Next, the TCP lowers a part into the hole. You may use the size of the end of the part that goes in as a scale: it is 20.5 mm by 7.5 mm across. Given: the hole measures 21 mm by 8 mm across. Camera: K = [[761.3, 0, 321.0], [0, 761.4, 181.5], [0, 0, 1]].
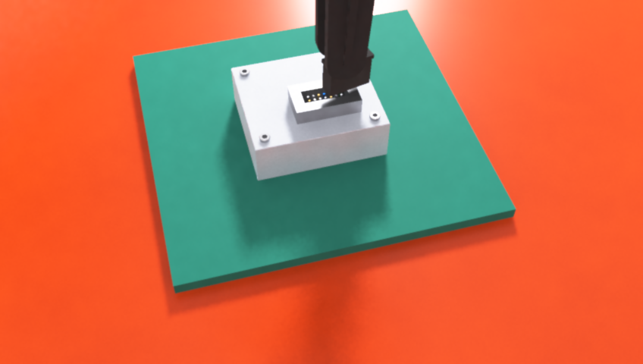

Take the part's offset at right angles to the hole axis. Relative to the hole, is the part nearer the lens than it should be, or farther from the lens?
Farther
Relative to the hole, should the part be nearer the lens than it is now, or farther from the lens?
Nearer
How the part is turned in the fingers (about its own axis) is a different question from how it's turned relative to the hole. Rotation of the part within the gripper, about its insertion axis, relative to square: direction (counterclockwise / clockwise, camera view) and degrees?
counterclockwise, 14.0°
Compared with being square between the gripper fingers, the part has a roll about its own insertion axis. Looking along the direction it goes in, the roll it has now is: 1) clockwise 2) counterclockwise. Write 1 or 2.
2
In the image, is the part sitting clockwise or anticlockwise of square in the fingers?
anticlockwise
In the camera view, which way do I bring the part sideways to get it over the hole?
To the left
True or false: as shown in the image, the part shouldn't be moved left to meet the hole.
False
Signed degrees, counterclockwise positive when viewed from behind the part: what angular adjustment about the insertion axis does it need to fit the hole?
-14.0
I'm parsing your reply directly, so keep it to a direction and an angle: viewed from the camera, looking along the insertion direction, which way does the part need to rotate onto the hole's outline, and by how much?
clockwise 14.0°
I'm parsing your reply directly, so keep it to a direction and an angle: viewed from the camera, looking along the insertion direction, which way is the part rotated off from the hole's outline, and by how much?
counterclockwise 14.0°
